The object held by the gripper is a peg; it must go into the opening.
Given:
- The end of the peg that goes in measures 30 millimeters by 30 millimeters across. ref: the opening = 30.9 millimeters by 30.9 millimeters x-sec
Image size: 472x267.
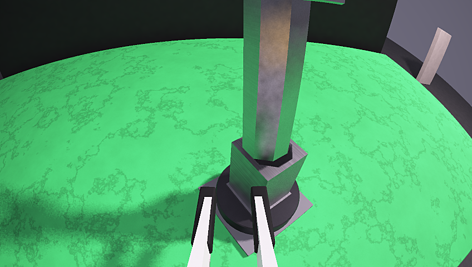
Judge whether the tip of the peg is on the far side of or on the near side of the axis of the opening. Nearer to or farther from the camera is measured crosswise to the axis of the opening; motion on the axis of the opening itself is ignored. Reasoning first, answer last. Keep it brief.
Tip at (265, 144), opening at (270, 148)
Gap along the axis ≈ 8.6 mm
Pushed straight in, it lands at (263, 152)
Its miss has a component of 5.5 px to the near side
Scale that way ≈ 1.03 px/mm
Offset = 5.5 / 1.03 = 5.3 mm
Answer: near side
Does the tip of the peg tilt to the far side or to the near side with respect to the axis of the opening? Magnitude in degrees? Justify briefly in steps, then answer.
If it were straight, the peg would be seen about 44° from end-on
It's seen about 48° from end-on
Its top leans 48 - 44 = 4° to the far side, so its tip points to the near side
Answer: near side, 4°
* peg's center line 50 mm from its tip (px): (272, 75)
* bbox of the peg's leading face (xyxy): [242, 129, 287, 160]
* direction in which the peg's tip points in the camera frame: [0.01, 0.77, 0.64]
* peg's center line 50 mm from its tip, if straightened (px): (279, 79)
